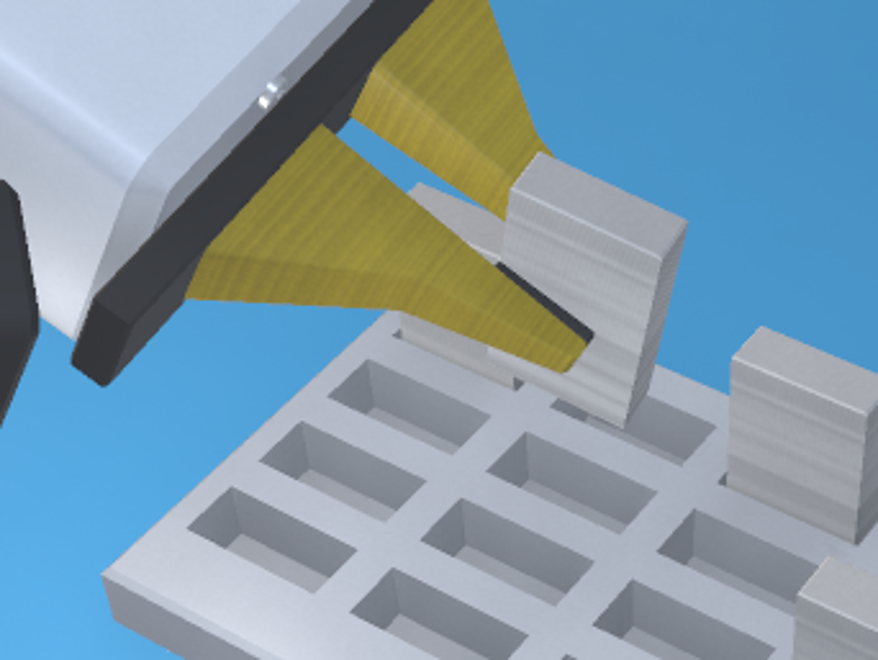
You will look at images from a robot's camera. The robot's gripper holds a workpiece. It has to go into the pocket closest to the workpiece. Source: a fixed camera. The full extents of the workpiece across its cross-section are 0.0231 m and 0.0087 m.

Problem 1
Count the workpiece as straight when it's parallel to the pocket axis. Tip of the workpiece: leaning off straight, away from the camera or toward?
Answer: Away

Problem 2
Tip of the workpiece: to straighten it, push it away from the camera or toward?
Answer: Toward

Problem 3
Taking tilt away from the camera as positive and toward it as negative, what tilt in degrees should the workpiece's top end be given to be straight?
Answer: +8°

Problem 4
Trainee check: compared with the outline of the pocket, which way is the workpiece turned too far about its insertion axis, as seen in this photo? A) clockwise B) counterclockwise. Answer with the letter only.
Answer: B

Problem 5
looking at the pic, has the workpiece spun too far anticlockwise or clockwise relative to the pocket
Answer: anticlockwise

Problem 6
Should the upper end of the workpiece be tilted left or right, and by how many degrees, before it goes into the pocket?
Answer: Left, 9 degrees

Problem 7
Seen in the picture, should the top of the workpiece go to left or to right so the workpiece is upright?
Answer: left

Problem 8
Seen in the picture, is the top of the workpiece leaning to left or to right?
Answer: right
